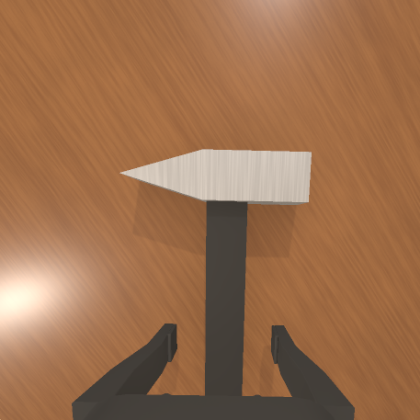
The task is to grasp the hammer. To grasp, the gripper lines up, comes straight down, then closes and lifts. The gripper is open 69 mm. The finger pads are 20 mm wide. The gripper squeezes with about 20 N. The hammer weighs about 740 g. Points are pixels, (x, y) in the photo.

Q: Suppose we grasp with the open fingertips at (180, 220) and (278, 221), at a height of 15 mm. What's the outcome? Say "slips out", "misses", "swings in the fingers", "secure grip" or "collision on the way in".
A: secure grip
